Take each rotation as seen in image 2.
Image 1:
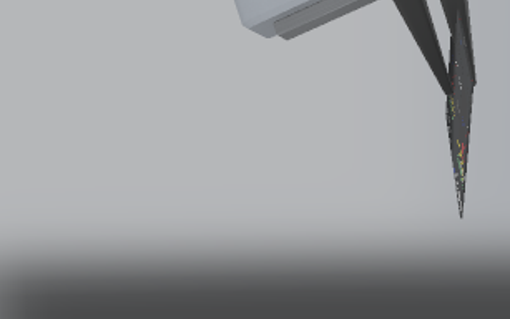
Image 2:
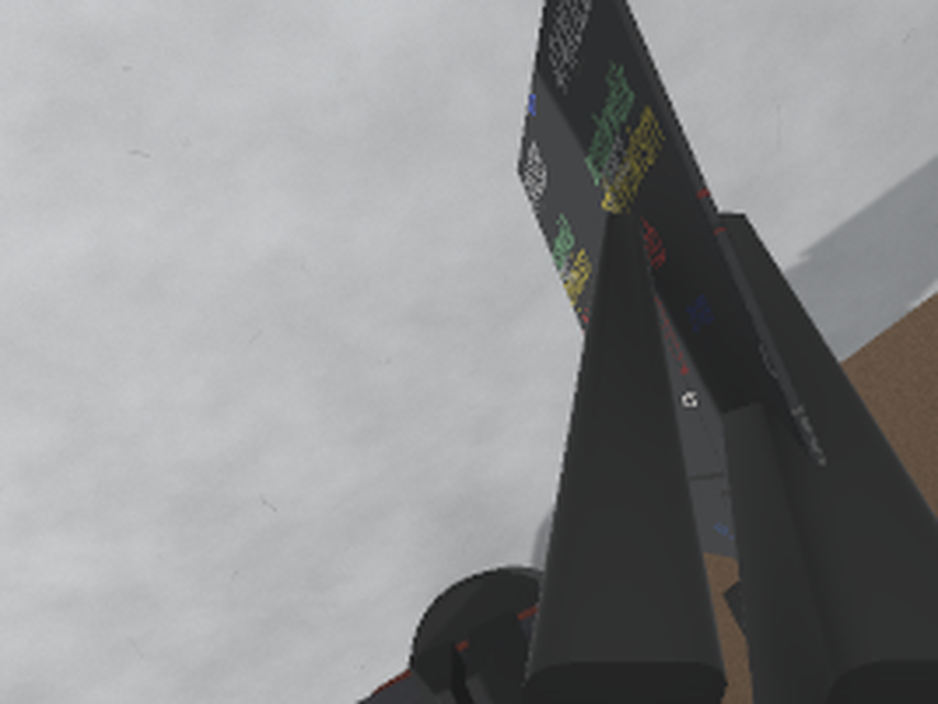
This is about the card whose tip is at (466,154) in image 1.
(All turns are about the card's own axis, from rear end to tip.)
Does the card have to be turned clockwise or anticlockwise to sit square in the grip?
Clockwise
